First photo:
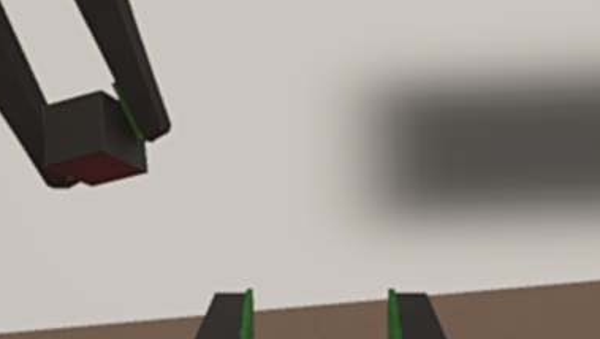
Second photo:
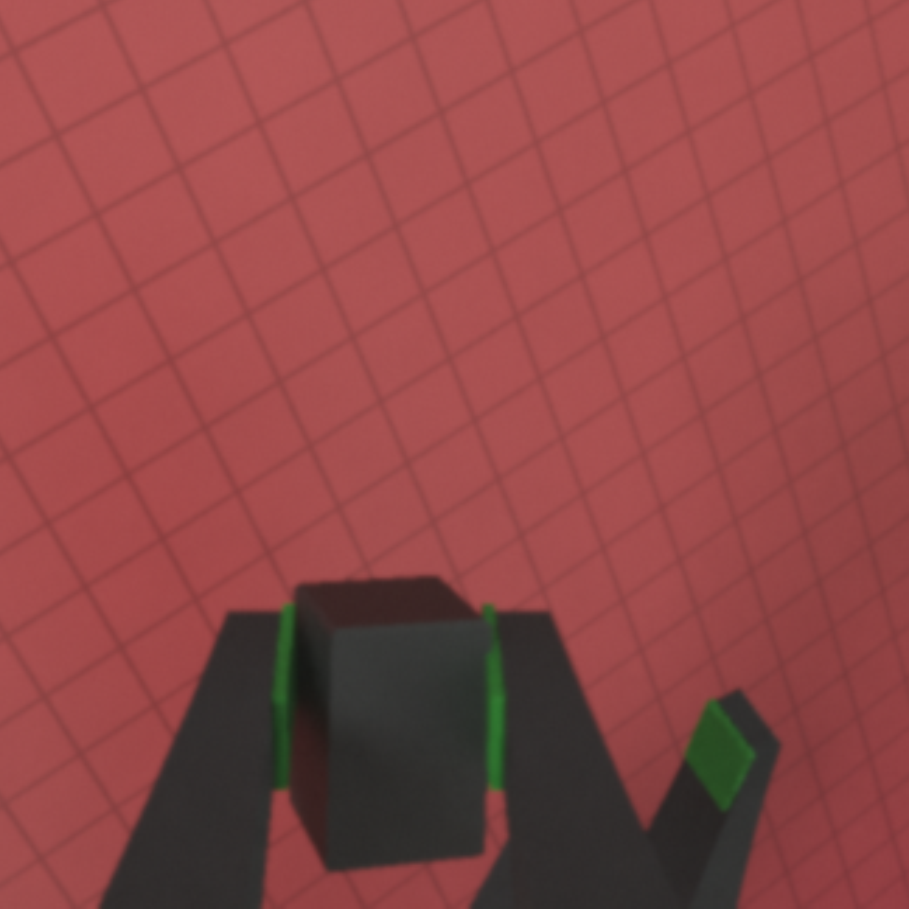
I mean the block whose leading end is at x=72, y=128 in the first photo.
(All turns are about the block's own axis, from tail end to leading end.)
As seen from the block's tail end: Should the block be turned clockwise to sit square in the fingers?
Yes
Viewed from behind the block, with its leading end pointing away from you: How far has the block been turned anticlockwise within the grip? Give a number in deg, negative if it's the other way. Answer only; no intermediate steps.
16
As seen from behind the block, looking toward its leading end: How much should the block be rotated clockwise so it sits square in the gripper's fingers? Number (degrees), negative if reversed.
16
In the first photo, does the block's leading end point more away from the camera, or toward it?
Toward
